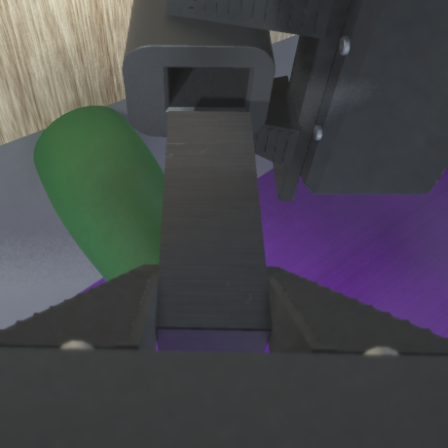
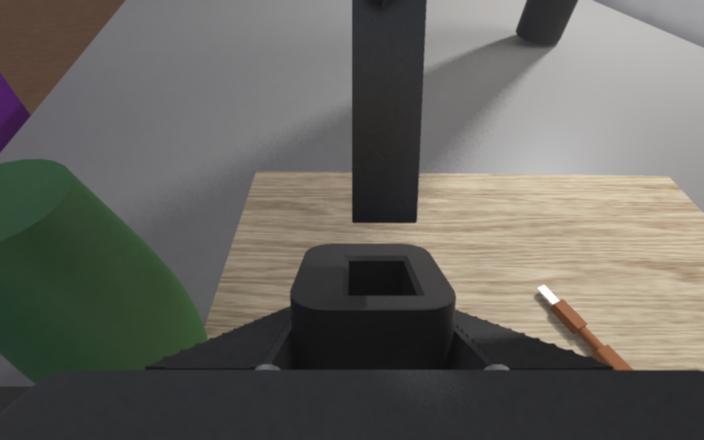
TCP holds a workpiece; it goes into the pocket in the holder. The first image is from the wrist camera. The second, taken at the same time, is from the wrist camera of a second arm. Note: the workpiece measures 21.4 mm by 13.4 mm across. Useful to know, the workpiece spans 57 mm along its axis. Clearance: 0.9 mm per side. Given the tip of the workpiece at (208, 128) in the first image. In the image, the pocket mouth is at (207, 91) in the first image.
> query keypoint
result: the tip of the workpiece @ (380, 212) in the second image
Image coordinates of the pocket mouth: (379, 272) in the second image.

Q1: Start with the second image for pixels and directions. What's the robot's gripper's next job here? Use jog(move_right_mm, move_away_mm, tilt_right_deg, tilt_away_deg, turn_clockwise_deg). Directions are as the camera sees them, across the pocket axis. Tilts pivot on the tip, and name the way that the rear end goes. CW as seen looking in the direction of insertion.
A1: jog(0.0, 0.0, 0, 0, 0)

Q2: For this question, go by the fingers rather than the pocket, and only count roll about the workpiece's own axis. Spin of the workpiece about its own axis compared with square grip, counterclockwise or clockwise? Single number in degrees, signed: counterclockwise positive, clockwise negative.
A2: 0
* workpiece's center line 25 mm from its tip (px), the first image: (209, 204)
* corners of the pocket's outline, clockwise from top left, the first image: (167, 69), (250, 70), (245, 110), (168, 109)
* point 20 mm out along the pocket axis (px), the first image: (208, 141)
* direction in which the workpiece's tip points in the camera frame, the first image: [0.02, -0.76, 0.65]
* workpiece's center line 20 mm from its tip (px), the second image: (382, 124)
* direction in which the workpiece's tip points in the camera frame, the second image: [0.00, 0.97, 0.24]
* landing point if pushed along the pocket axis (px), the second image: (379, 272)
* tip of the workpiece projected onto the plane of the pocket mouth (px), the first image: (207, 91)
